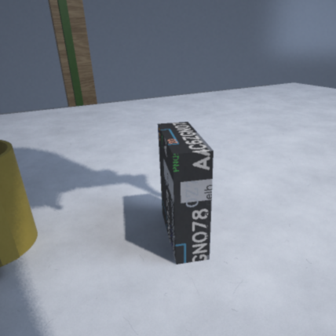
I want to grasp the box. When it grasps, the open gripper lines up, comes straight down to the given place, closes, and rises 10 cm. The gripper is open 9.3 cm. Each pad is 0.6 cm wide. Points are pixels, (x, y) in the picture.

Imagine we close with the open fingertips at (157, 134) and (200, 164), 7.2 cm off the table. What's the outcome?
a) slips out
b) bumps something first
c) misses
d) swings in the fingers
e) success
b
